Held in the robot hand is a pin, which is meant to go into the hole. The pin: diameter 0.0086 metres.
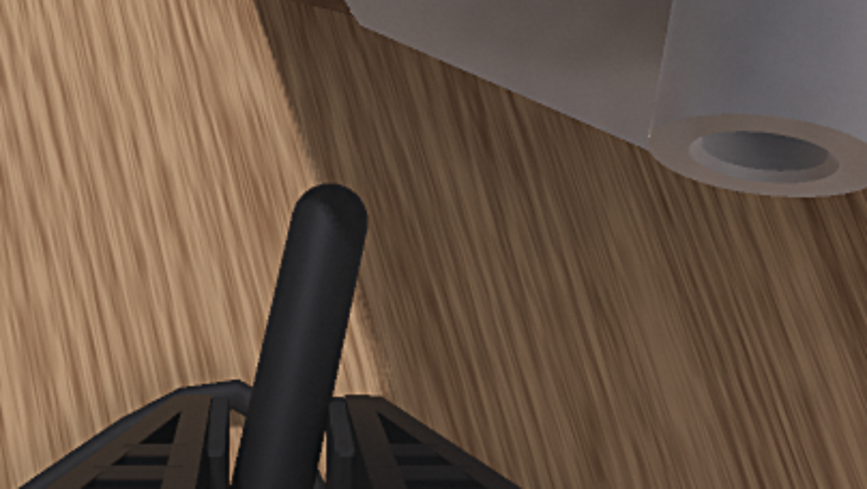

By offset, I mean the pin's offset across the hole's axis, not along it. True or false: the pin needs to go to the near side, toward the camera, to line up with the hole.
True
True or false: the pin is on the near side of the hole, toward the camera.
False
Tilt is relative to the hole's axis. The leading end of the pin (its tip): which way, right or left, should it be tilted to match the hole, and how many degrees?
Right, 2°
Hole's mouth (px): (761, 158)
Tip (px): (337, 185)
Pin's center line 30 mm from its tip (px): (279, 453)
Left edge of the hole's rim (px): (700, 147)
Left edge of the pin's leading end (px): (320, 183)
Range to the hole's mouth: 11.0 cm
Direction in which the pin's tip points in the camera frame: [0.22, -0.94, 0.26]
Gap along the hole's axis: 6 mm
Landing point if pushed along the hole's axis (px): (350, 134)
